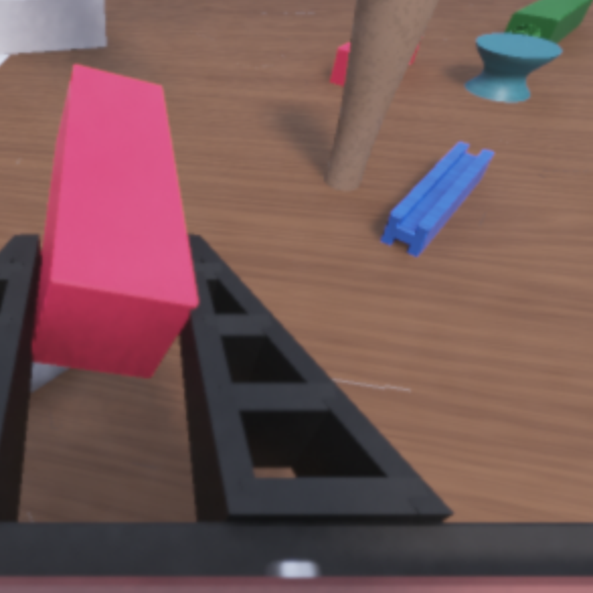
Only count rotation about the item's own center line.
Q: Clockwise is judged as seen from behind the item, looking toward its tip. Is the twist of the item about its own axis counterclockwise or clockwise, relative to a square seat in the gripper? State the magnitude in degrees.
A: 15° clockwise
